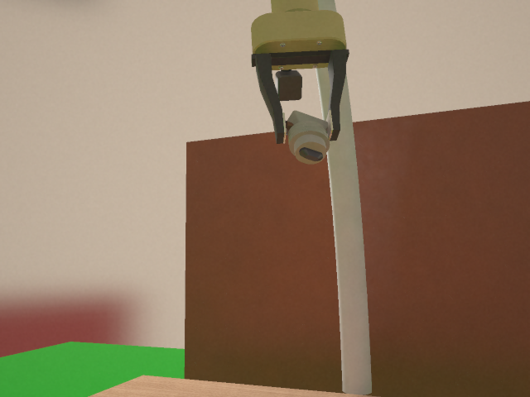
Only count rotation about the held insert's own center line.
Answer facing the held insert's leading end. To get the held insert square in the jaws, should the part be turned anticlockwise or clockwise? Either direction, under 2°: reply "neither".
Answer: Anticlockwise
